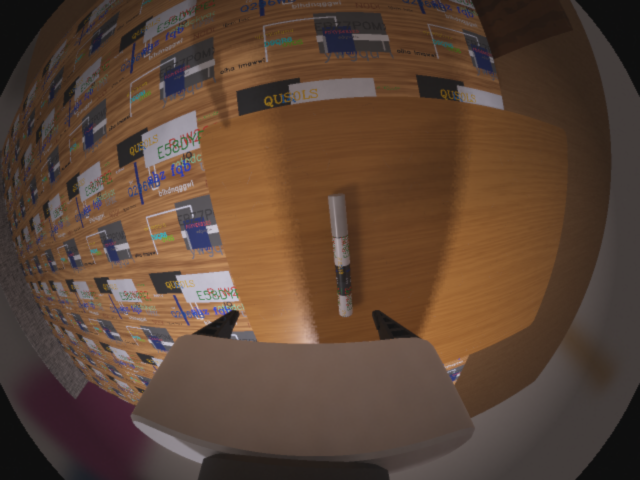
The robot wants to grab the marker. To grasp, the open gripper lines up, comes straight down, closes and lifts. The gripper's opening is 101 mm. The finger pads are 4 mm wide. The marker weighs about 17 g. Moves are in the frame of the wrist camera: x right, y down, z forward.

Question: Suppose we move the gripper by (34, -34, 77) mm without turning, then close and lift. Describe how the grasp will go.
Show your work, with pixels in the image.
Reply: Open fingertips: (293, 259) and (386, 258)
Their height above the table: 5 mm
Way in: clear.
The fingers overlap it by 11 mm from their tips.
Width at the pads: 15 mm
Once gripped, the pads press on it about 5° from head-on.
Weight: about 17 g
Center of mass: (342, 261), 0 mm horizontally from the middle of where it's gripped
The pads can hold that.
Answer: It's held firmly, and lifts cleanly.
